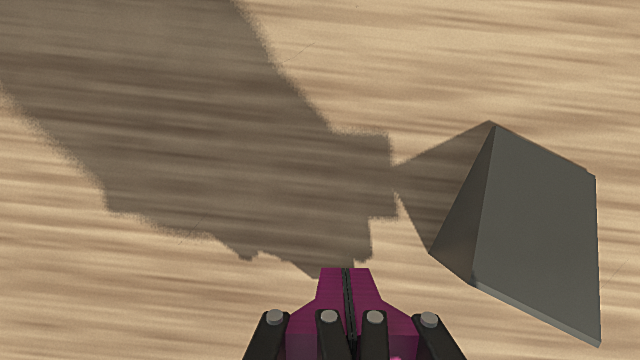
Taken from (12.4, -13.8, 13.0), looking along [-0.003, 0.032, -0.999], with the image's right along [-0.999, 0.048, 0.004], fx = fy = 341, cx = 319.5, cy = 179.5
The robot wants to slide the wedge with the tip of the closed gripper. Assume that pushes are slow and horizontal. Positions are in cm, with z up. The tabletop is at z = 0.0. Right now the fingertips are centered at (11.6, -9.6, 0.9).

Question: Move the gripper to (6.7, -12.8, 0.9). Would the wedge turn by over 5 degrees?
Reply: Yes

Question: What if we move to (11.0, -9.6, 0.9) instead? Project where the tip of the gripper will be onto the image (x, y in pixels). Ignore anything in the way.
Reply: (361, 283)
